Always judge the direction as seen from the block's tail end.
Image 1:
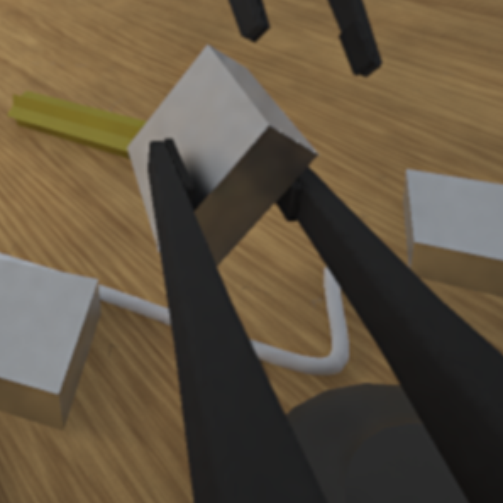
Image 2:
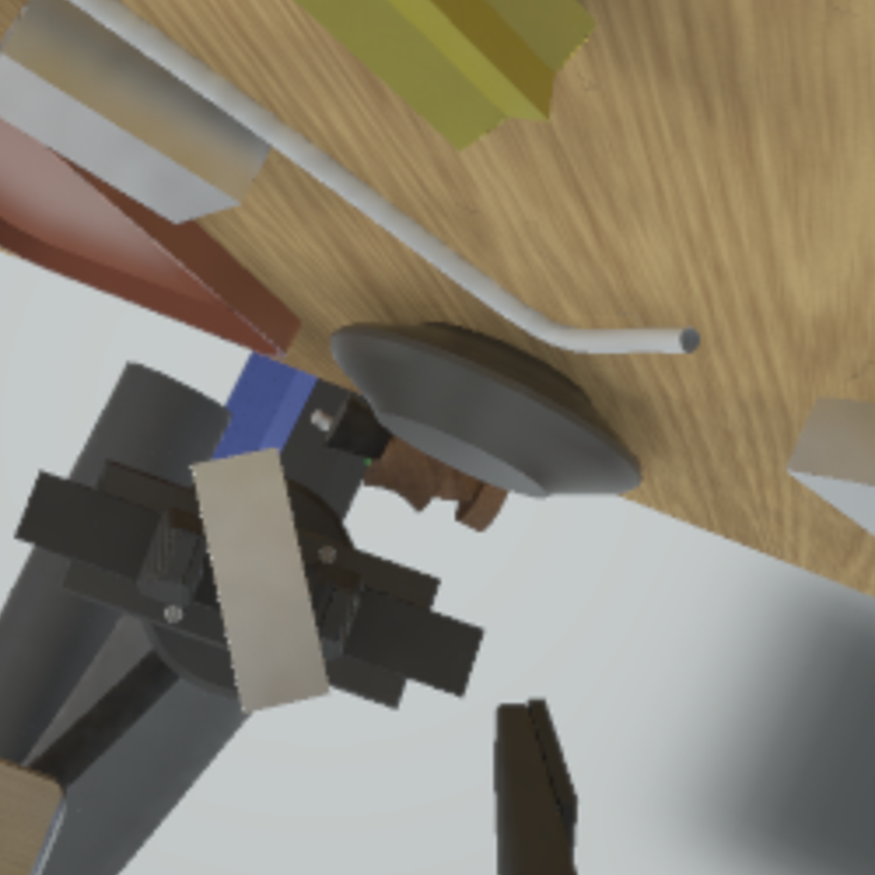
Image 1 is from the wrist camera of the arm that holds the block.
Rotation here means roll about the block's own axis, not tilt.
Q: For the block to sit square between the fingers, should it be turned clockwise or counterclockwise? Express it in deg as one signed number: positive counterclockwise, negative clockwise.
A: 32
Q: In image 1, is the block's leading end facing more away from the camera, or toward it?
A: Away
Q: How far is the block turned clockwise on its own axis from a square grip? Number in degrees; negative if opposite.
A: 32
